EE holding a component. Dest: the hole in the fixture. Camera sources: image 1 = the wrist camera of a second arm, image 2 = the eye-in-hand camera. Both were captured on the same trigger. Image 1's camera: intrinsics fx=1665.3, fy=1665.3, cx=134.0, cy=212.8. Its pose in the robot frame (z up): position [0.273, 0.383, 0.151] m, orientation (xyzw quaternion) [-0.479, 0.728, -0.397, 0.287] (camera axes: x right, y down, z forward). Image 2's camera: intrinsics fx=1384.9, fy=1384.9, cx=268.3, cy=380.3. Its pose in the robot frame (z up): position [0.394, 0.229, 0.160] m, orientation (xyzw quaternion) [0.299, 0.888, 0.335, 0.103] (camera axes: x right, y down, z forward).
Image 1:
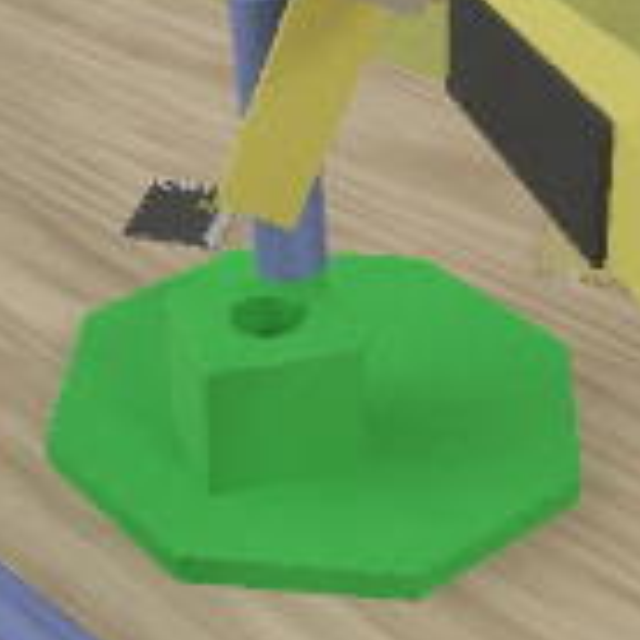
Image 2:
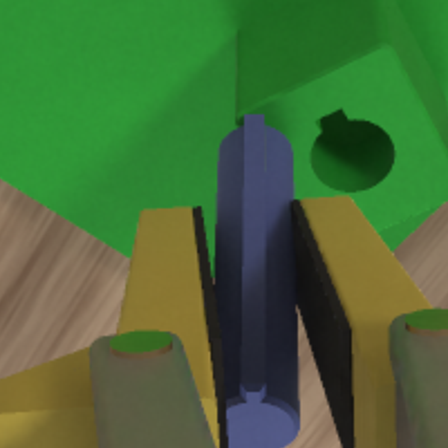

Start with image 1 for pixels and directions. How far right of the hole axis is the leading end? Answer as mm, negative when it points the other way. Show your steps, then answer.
Leading end at [287, 268], hole at [265, 316]
Gap along the axis ≈ 0.5 mm
Pushed straight in, it lands at [287, 272]
Its miss has a component of 22.0 px right
Scale that way ≈ 7.49 px/mm
Offset = 22.0 / 7.49 = 2.9 mm
So: 2.9
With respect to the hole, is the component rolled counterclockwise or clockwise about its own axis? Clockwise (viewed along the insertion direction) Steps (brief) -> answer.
Across its leading end, its midline runs from [256, 268] to [319, 269]
Matched to the hole, that would run from [257, 276] to [318, 261]
So it's rolled about 28° clockwise
So: clockwise
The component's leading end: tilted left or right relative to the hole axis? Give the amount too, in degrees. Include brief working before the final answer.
Leading end at [287, 268]
30 mm back along its center line: [268, 69]
If it were straight, that would be at [290, 71]
The difference has a component of 21.8 px left
At about 7.87 px/mm, that's 21.8 / 7.87 = 2.8 mm
Its tail end leans asin(2.8 / 30) = 5° that way, so its leading end points right
So: 5 degrees right
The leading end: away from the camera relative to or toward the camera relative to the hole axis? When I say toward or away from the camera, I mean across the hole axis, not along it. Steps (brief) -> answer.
Image 1: leading end at [287, 268], hole at [265, 316]
Image 2: leading end at [255, 152], hole at [352, 156]
Let g be the gap along the axis, d the offset away from image 1's camera, and s the offset to the right in image 1
s ≈ 2.9 mm
In image 1 it looks 6.5 mm out along the axis: 0.82 g + 0.57 d = 6.5
In image 2 it looks -10.8 mm across the axis (right is positive): -1.0 d - 0.04 s = -10.8
Solving: g = 0.5 mm, d = 10.7 mm
So: away
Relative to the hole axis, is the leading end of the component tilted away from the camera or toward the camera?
toward
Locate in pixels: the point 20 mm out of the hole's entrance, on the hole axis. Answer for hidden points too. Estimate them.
[265, 185]
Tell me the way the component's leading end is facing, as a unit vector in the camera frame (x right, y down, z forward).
[0.13, 0.87, 0.48]
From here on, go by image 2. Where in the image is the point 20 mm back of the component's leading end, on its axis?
[255, 271]
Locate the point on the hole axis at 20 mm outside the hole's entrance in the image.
[364, 260]
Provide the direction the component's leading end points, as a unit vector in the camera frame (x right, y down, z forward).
[0.00, -0.73, 0.69]
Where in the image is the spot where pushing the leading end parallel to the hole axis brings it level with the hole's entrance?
[255, 150]
